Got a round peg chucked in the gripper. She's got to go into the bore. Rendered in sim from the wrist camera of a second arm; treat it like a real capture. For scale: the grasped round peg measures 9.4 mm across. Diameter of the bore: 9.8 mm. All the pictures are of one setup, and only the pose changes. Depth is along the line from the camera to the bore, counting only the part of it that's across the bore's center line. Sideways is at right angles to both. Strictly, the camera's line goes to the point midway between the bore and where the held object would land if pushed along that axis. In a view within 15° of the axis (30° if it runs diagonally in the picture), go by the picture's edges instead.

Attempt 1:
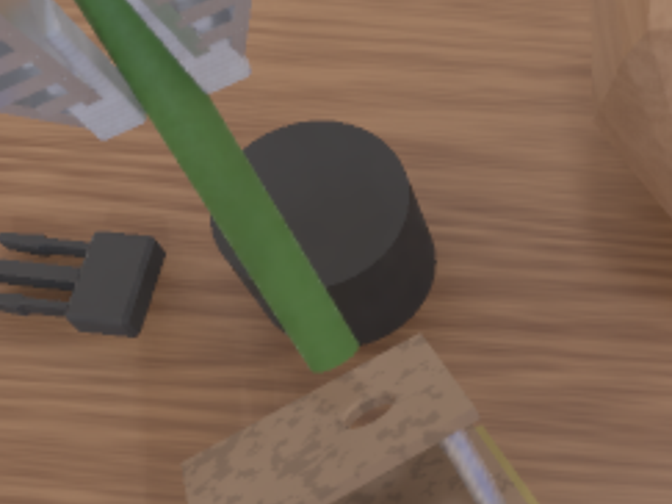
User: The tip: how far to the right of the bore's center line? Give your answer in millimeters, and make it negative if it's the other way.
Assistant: 0.0

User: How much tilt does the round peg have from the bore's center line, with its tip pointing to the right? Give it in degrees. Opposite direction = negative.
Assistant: 0

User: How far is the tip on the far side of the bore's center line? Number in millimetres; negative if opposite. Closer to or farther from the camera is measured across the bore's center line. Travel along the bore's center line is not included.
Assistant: 0.0

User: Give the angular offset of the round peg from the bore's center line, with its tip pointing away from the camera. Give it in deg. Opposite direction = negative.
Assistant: 0

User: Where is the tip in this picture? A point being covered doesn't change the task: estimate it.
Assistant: (334, 356)

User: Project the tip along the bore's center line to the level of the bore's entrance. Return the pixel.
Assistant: (367, 409)

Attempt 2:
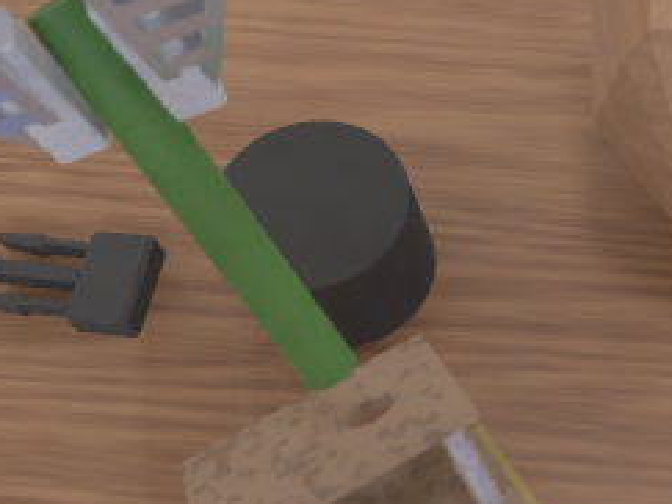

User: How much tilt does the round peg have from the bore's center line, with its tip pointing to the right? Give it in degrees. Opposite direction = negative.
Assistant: 4

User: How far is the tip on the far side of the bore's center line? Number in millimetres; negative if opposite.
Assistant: -6.8

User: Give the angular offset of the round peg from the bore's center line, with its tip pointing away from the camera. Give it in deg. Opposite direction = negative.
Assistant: 3

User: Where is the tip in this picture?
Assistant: (332, 372)

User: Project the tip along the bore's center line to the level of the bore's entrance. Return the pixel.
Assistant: (367, 428)
